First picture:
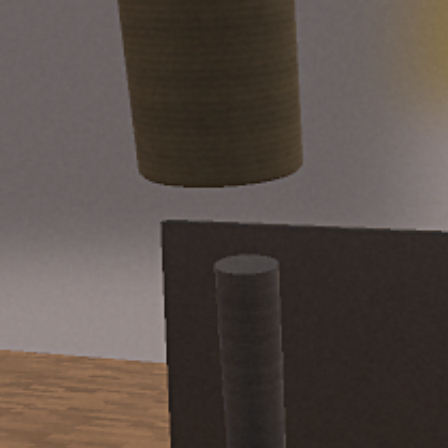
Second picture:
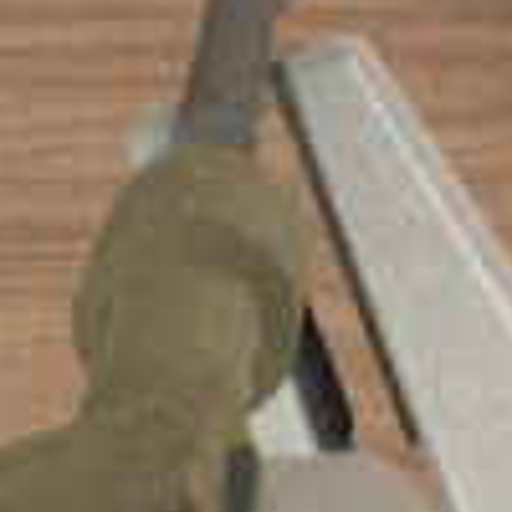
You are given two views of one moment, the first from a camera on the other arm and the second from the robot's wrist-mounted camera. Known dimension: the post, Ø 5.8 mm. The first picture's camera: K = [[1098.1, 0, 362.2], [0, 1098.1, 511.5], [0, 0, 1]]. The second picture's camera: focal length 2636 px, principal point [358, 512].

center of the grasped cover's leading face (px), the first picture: [221, 169]
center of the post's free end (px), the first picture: [246, 264]
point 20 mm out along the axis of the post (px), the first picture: [233, 23]
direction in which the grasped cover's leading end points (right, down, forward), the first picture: [0.03, 0.87, 0.49]
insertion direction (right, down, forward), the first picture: [0.00, 0.87, 0.50]
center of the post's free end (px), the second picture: [212, 152]
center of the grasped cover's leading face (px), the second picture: [208, 247]
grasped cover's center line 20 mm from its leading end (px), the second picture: [179, 348]
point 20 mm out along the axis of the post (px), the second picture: [194, 237]
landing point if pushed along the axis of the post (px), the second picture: [215, 207]
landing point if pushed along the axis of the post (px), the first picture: [228, 277]

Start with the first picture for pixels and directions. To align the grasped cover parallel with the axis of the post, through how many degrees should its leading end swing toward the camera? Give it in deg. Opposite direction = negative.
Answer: -1

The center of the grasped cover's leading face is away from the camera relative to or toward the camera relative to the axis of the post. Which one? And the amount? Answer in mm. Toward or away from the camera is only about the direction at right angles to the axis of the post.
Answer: 3.5 mm toward

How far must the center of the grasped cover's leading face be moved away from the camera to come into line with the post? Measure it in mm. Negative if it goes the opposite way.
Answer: +3.5
